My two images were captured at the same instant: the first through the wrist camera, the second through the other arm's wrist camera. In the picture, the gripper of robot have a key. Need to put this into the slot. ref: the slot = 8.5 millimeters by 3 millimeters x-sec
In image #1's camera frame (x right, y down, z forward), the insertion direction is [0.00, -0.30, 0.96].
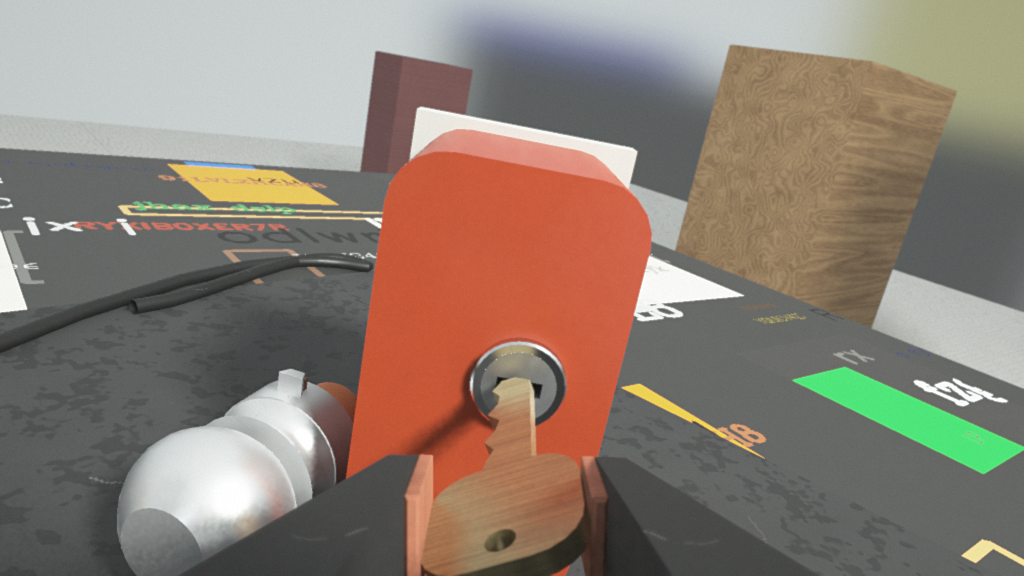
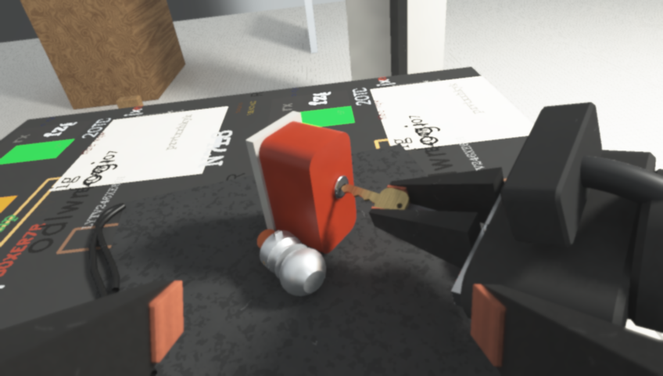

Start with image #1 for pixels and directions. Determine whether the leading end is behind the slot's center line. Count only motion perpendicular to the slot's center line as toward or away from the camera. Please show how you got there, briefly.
Image #1: leading end at (510, 385), slot at (518, 387)
Image #2: leading end at (342, 188), slot at (342, 187)
Let g be the gap along the axis, d the offset away from image #1's camera, and s the offset to the right in image #1
s ≈ -1.4 mm
In image #1 it looks -0.5 mm out along the axis: 0.43 g + 0.9 d + 0.01 s = -0.5
In image #2 it looks 0.5 mm out along the axis: 0.86 g + 0.4 d + 0.31 s = 0.5
Solving: g = 1.7 mm, d = -1.4 mm
Final answer: No

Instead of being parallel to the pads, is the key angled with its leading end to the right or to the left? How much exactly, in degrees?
1° right

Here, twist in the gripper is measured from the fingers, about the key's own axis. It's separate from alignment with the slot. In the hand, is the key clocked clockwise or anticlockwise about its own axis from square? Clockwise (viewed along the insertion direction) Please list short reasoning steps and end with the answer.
Across its leading end, its midline runs from (504, 386) to (516, 383)
Square in the fingers, that would run from (504, 384) to (517, 385)
So it's rolled about 20° anticlockwise
Final answer: Anticlockwise

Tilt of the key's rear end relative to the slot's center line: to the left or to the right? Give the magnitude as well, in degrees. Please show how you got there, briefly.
Leading end at (510, 385)
30 mm back along its center line: (507, 475)
If it were straight, that would be at (509, 475)
The difference has a component of 2.1 px to the left
At about 7.1 px/mm, that's 2.1 / 7.1 = 0.3 mm
Its rear end leans asin(0.3 / 30) = 1° that way, so its leading end points to the right
Final answer: 1° left

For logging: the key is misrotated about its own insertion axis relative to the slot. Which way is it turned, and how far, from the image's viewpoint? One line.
counterclockwise 30 degrees
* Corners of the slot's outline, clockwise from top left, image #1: (497, 376), (542, 384), (539, 398), (494, 390)
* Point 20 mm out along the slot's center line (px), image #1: (519, 442)
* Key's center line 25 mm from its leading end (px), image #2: (372, 197)
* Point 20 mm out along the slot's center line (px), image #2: (365, 194)
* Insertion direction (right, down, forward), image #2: [-0.81, -0.26, 0.53]
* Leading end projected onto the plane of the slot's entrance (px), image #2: (340, 187)
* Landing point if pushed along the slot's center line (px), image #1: (510, 381)
